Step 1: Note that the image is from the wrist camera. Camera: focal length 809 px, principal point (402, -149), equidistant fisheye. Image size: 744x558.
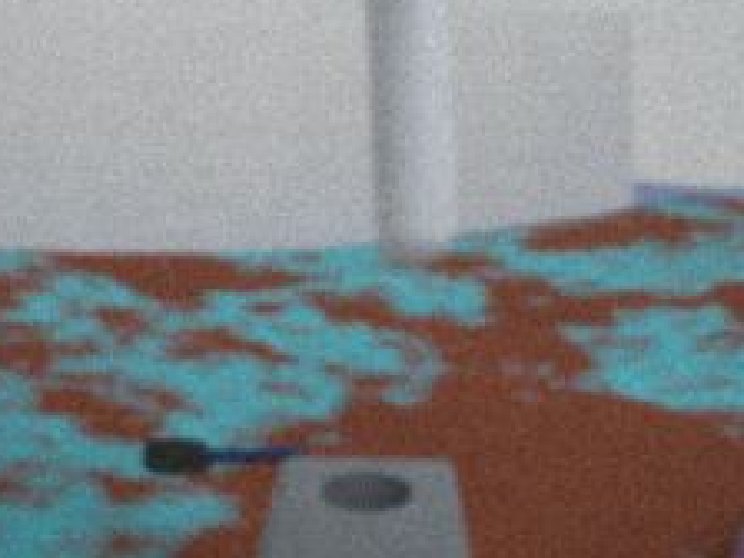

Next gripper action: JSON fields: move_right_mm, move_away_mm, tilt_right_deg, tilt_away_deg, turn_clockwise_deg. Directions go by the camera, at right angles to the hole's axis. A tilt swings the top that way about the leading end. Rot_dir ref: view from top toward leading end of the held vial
{"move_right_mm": -6.2, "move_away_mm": 0.2, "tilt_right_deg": 4, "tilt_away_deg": 0, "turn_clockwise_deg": 0}
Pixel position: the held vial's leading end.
(417, 262)
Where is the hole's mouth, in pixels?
(366, 491)
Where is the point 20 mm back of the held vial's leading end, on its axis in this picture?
(409, 116)
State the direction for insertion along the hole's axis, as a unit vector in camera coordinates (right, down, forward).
[-0.02, 0.96, -0.28]
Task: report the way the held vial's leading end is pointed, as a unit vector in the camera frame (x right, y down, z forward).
[0.05, 0.96, -0.27]
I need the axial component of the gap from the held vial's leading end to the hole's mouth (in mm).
36
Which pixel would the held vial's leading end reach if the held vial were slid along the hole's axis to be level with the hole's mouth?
(411, 492)
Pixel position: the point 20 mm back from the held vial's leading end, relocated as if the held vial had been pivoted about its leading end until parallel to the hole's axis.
(419, 116)
